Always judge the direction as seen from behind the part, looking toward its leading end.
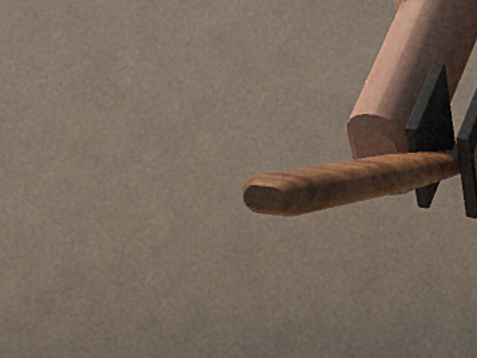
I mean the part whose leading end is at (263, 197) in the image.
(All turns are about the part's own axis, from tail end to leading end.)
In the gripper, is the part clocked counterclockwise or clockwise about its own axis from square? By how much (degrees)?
5 degrees clockwise
